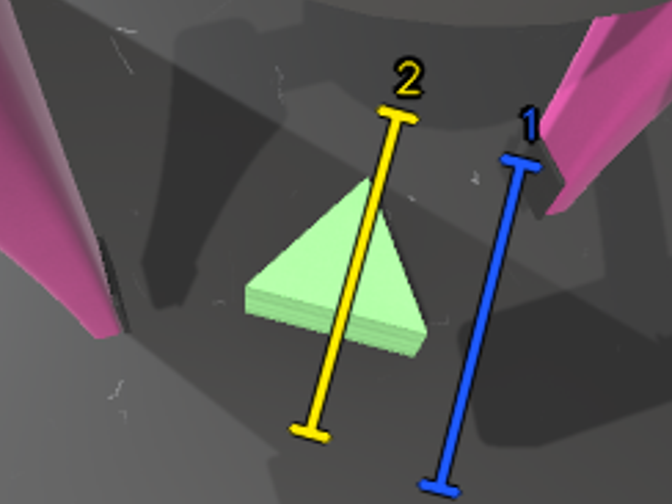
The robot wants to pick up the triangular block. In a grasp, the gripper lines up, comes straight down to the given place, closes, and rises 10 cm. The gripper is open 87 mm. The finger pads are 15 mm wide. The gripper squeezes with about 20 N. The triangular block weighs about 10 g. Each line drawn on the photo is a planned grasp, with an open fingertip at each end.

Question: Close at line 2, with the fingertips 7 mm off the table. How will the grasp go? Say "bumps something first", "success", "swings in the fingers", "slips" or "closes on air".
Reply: success
